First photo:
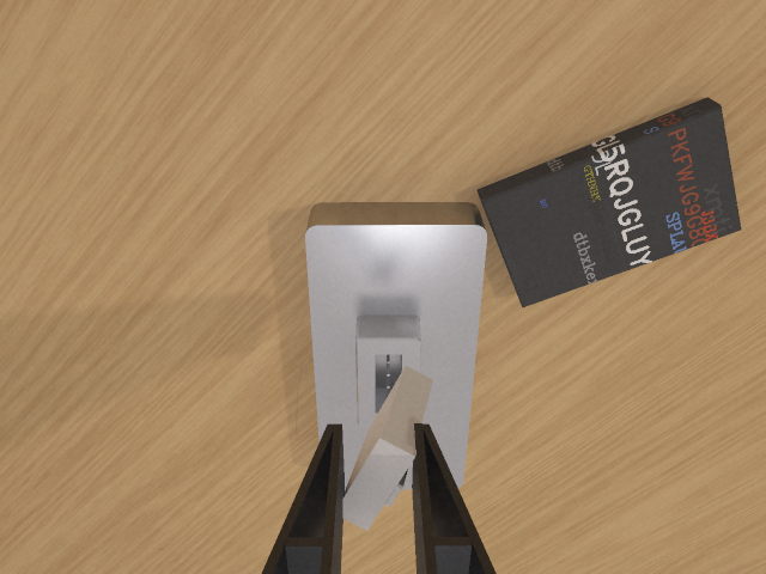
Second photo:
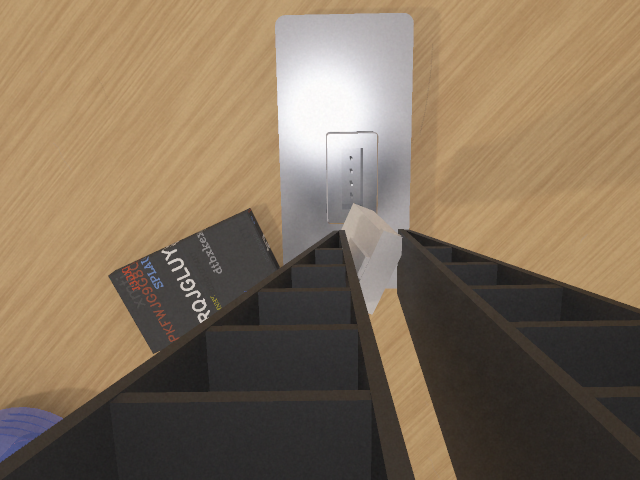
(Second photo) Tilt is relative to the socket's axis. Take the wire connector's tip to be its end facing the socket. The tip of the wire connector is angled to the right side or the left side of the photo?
It is angled to the left side.

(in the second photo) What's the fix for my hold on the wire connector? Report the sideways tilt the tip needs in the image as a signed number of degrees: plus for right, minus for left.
13°

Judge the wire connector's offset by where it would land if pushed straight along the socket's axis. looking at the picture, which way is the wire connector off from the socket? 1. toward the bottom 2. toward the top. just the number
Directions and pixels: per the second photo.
1

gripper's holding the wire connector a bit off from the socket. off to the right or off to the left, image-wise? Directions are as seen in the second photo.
to the left

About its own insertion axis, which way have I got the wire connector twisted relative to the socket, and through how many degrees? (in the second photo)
Clockwise, through 24 degrees.

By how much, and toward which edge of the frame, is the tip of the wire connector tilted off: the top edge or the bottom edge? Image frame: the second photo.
7° toward the top edge

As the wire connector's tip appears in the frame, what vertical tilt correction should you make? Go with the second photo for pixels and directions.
Tip tilted down

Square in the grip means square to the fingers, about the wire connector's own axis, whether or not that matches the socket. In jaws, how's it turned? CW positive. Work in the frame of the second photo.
+25°

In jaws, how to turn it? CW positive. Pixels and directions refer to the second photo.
-25°
